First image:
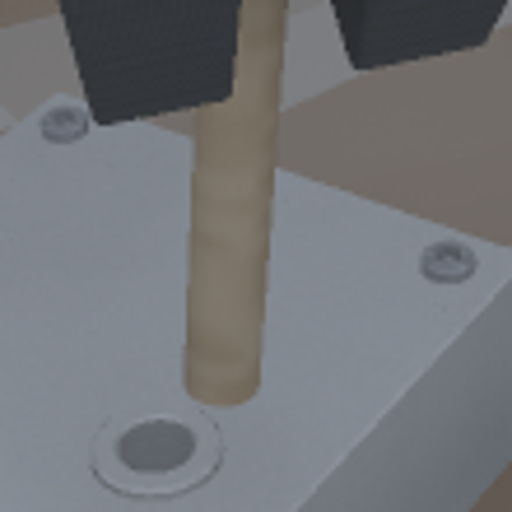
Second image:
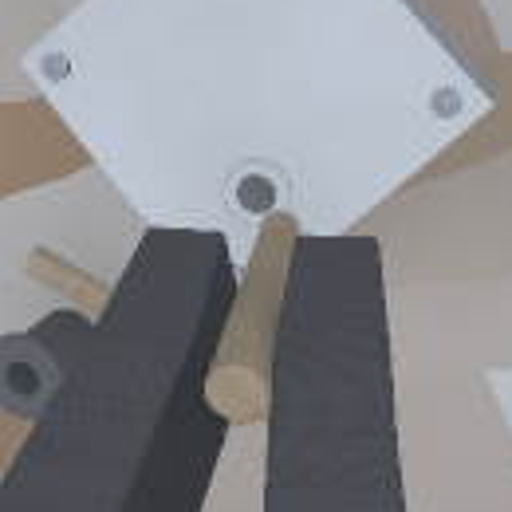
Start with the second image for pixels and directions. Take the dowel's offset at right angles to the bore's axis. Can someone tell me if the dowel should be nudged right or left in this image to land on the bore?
It should be nudged left.

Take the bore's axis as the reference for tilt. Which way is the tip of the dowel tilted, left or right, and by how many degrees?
Left, 7 degrees

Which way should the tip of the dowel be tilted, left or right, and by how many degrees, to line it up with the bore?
Right, 7 degrees

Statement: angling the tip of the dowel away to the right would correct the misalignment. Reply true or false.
true

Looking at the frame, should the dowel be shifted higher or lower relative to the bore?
Higher
